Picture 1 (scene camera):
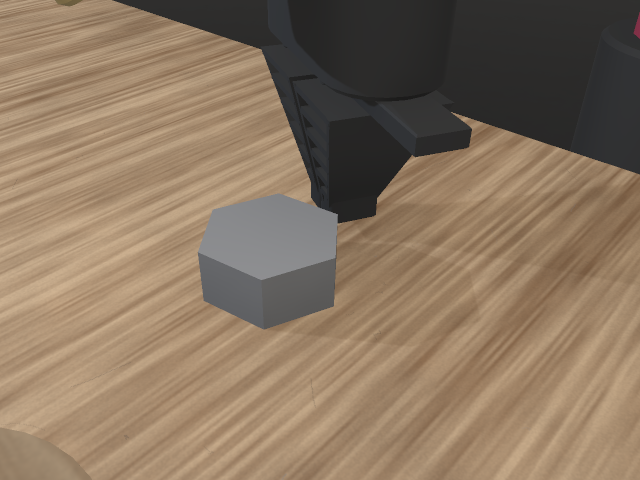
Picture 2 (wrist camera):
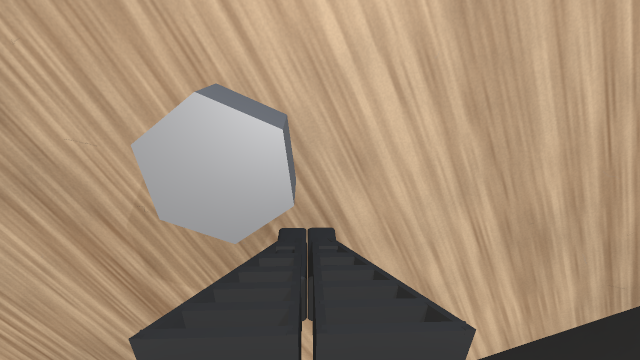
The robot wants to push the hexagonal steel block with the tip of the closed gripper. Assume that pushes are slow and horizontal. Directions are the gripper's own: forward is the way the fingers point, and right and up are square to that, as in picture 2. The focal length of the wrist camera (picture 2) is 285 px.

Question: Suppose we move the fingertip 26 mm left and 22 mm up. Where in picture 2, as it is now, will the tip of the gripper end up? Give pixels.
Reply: (231, 196)

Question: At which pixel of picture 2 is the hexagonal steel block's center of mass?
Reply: (225, 164)

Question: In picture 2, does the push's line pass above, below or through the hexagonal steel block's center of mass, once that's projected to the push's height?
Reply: Below it

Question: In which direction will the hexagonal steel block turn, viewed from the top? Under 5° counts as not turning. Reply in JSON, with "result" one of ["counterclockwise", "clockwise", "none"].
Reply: {"result": "clockwise"}
